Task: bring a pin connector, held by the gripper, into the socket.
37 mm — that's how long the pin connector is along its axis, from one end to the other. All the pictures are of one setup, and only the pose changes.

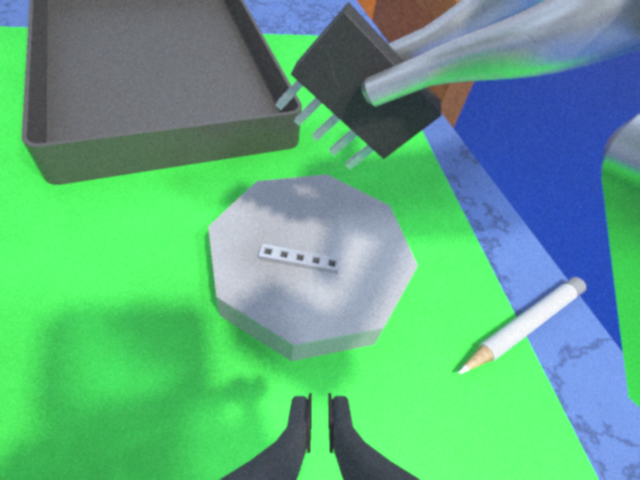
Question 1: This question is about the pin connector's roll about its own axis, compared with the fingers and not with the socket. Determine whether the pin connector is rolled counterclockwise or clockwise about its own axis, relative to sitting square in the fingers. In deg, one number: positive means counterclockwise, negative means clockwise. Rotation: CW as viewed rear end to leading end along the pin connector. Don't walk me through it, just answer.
-1
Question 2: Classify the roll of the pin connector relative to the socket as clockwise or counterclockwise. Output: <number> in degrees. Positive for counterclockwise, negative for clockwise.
-4
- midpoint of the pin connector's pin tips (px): (315, 137)

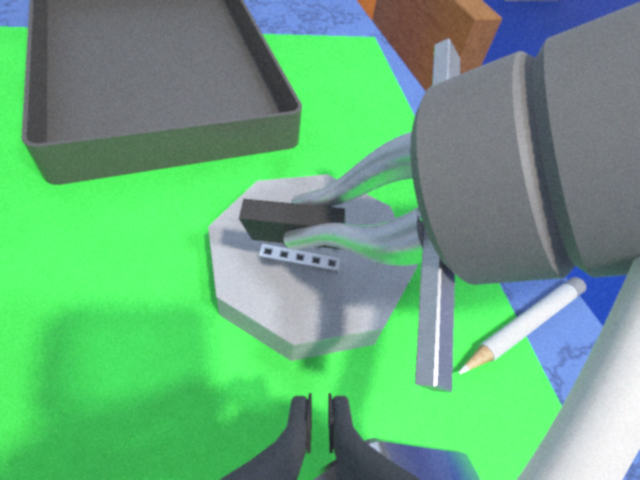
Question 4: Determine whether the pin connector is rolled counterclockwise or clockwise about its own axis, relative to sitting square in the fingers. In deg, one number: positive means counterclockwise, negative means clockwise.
1
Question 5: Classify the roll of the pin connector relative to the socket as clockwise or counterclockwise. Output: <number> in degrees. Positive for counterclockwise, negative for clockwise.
1
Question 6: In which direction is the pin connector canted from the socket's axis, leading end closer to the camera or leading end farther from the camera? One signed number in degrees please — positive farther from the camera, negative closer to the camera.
18
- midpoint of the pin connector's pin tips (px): (302, 245)
